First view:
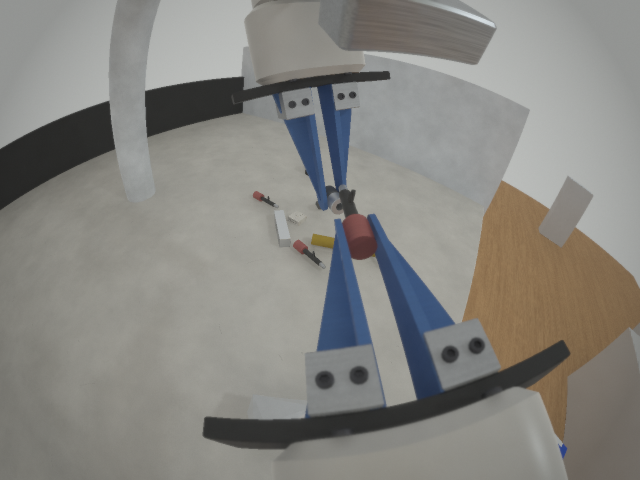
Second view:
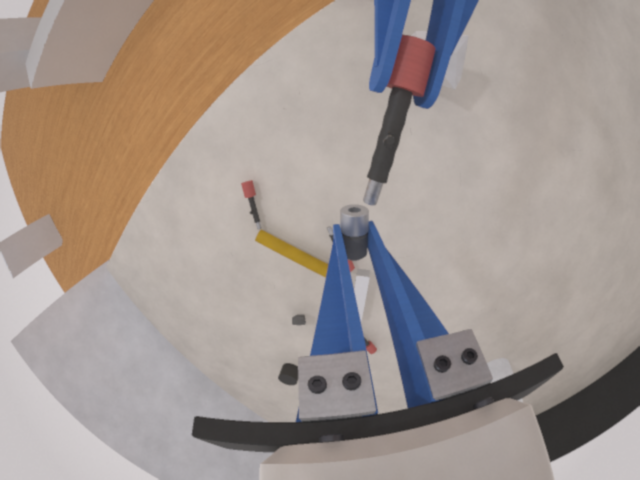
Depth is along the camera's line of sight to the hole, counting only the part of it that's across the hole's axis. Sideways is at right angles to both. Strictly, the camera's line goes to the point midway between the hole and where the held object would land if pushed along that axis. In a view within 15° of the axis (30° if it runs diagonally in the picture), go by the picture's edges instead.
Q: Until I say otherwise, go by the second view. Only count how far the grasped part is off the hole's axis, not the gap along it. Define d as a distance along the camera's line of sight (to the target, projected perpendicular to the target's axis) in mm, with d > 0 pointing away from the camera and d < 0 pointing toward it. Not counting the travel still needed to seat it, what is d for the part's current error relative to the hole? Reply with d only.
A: -20

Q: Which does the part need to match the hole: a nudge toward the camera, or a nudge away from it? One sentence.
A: It needs a nudge away from the camera.

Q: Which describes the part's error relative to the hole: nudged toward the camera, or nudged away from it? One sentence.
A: It's nudged toward the camera.

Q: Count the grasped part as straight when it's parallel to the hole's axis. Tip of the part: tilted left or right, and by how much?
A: Left by 15°

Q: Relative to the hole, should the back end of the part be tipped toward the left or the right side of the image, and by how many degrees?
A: Toward the left side, 15 degrees

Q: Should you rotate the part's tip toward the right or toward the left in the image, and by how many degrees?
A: Toward the right, 15°

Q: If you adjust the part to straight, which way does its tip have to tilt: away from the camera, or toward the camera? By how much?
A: Away from the camera, 3 degrees

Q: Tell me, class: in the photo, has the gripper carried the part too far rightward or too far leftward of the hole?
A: It has carried it too far rightward.

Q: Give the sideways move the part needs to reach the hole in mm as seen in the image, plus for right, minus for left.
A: -6 mm

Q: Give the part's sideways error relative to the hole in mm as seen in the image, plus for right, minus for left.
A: +6 mm
